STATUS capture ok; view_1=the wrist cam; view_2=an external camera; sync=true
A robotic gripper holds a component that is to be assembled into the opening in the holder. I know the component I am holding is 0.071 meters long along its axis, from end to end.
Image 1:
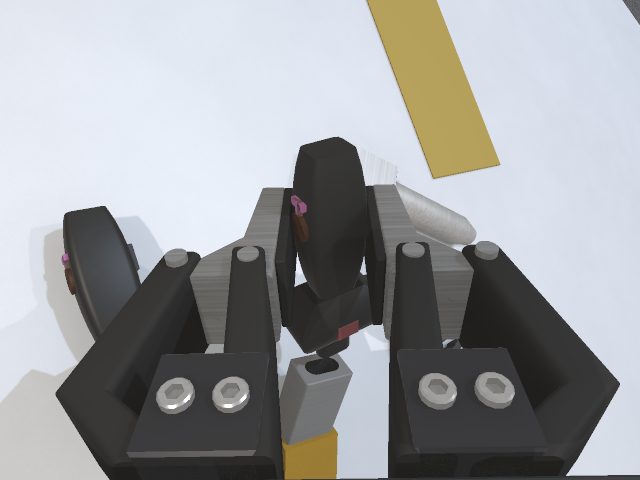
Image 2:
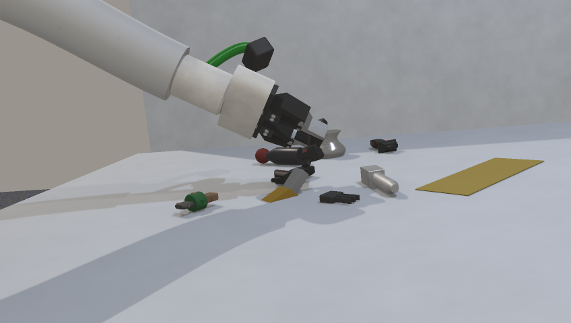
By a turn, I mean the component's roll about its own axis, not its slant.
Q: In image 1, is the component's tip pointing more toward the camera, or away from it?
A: away
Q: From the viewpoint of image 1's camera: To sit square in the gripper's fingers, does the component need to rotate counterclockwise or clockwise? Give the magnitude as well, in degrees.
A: 30.0° clockwise
